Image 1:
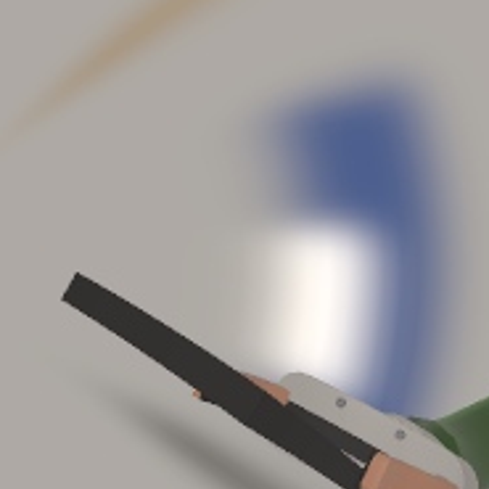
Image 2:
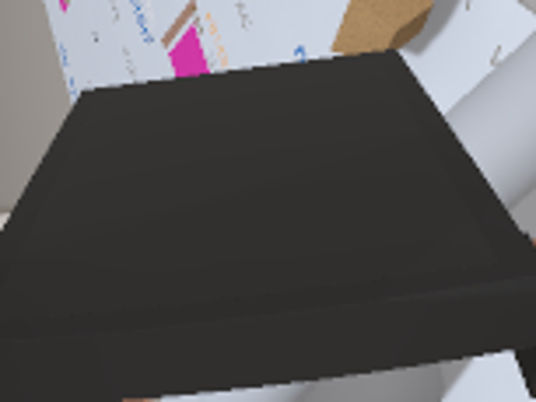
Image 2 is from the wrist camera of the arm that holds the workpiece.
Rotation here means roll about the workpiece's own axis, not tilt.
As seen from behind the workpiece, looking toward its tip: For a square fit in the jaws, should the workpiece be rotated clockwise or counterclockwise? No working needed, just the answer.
Clockwise
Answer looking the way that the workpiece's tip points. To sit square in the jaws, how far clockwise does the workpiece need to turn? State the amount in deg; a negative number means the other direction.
8
